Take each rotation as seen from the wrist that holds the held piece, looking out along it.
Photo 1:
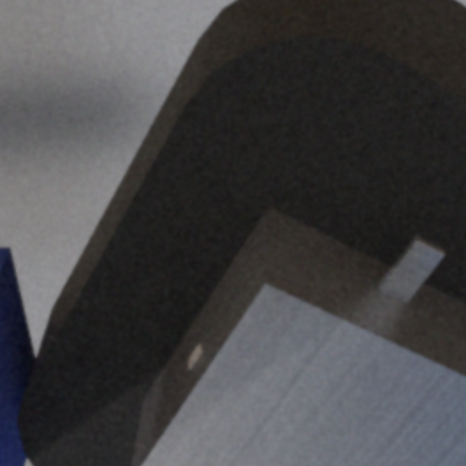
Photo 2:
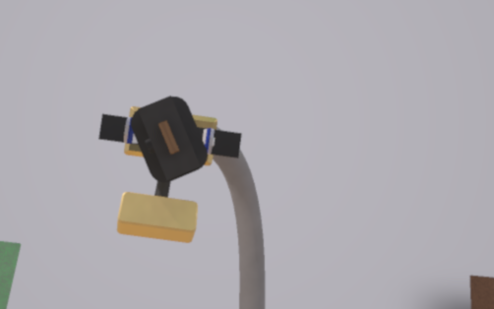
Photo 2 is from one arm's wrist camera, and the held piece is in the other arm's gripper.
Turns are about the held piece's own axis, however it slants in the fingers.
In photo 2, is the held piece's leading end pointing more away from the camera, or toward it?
toward
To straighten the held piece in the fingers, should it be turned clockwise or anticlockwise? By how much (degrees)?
anticlockwise, 30°
